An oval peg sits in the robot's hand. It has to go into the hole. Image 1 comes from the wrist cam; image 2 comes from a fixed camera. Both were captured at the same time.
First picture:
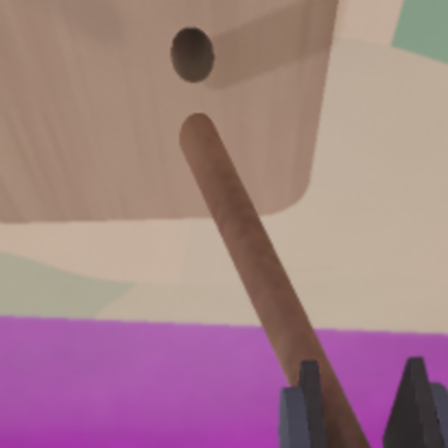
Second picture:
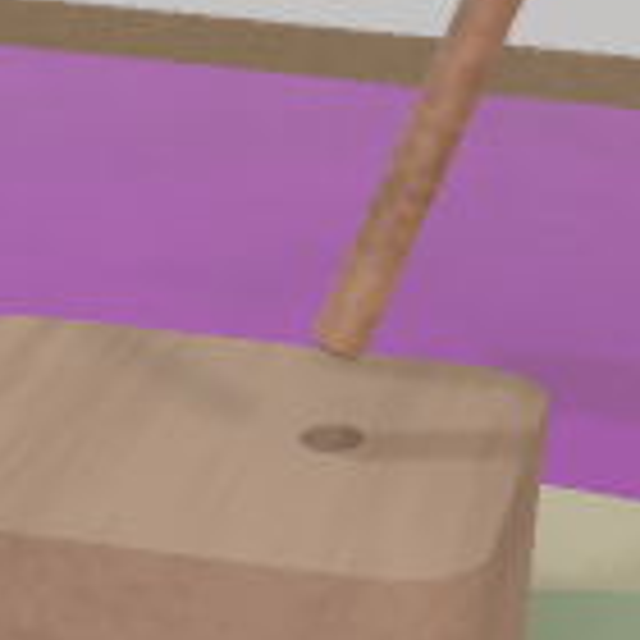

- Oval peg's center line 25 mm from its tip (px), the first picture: [254, 257]
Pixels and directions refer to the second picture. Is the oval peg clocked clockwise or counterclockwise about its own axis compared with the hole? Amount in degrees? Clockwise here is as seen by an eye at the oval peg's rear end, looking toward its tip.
5° counterclockwise
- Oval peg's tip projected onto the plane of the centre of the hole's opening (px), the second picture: [328, 447]
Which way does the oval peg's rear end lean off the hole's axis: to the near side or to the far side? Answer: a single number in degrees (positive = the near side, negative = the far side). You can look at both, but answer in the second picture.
-3
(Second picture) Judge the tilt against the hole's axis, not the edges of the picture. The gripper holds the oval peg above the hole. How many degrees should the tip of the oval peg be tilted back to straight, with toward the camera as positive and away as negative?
-3°
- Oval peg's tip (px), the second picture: [336, 345]
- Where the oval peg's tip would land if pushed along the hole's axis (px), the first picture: [195, 75]
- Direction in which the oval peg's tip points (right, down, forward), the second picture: [-0.38, 0.88, 0.28]
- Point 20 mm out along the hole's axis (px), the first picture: [194, 164]
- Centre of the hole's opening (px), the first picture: [192, 56]
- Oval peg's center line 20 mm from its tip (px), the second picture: [410, 180]
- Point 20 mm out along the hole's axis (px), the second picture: [343, 265]
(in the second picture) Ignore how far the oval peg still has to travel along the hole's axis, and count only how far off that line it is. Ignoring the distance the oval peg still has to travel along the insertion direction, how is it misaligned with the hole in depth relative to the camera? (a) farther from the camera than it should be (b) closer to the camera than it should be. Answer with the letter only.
b
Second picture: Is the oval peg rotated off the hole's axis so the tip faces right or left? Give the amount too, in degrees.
20° left
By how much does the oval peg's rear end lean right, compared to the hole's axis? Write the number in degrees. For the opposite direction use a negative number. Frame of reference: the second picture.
20
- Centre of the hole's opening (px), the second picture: [331, 437]
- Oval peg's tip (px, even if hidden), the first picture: [197, 136]
